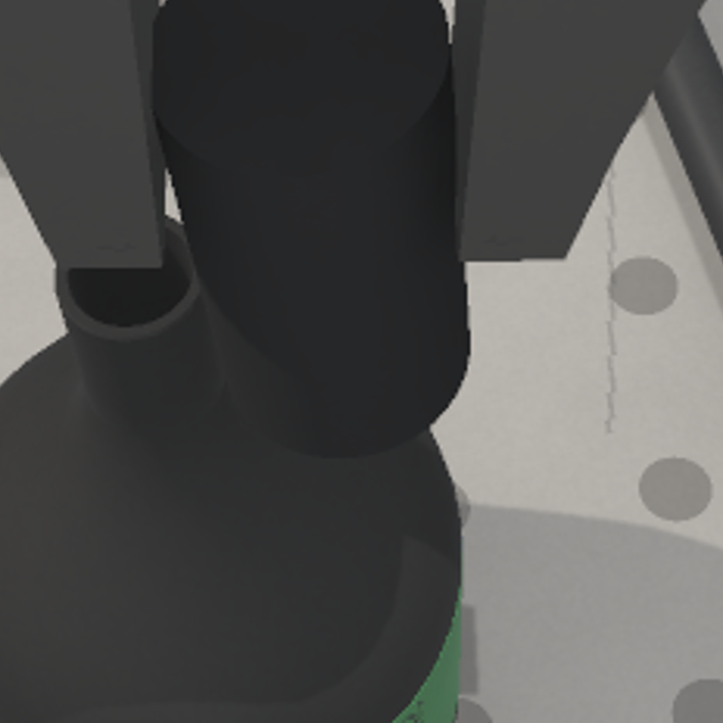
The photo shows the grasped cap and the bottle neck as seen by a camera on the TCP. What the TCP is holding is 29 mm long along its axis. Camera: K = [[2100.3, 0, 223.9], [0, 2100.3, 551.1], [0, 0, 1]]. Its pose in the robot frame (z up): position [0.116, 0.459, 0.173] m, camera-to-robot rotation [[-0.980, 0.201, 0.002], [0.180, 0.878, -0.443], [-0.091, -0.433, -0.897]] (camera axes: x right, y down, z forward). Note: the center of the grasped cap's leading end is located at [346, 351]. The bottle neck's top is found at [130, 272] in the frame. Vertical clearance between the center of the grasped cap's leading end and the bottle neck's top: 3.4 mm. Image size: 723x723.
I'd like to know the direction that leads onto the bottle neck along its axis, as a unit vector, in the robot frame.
[0.00, 0.00, -1.00]

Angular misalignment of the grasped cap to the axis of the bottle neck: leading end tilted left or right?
right

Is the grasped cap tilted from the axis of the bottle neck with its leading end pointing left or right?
right

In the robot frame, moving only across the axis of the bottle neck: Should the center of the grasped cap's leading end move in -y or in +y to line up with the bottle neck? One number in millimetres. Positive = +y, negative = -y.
-11.3

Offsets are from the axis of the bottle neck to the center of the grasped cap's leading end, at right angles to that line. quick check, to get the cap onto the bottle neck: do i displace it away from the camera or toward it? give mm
away from the camera, 10.7 mm

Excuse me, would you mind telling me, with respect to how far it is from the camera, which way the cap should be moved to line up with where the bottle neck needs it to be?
Farther from the camera

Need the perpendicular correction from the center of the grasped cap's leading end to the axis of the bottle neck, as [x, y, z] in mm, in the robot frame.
[12.3, -11.3, 0.0]
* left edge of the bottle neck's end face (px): [53, 285]
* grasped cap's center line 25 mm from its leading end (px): [304, 102]
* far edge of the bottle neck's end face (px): [121, 209]
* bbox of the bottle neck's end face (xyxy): [54, 208, 206, 338]
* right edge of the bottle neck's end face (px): [206, 260]
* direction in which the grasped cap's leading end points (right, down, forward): [0.14, 0.43, 0.89]
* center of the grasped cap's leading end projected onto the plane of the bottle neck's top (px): [348, 379]
